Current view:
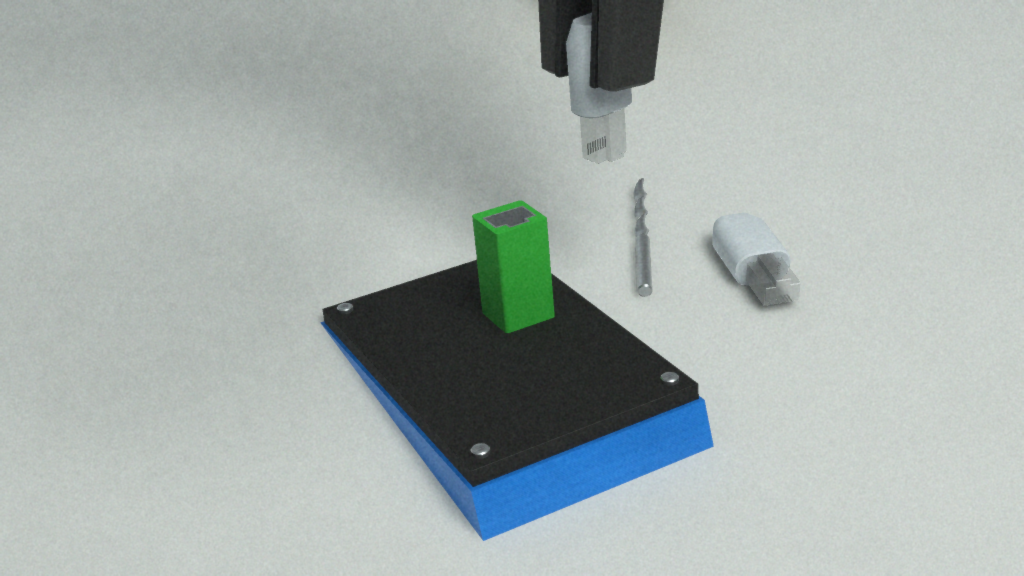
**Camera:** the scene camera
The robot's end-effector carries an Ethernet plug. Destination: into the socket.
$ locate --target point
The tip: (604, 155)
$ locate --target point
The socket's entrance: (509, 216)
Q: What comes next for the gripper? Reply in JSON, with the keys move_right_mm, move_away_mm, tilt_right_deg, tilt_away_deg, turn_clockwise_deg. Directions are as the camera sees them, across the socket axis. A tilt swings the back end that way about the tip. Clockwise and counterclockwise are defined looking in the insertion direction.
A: {"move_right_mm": -28.9, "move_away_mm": -17.9, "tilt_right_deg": 0, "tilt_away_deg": 0, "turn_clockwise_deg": 12}
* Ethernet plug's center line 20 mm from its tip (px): (600, 91)
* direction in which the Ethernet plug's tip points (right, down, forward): [0.09, 0.87, 0.48]
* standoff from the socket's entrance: 9.2 mm
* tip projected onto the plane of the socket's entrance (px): (606, 183)
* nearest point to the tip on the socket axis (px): (506, 187)
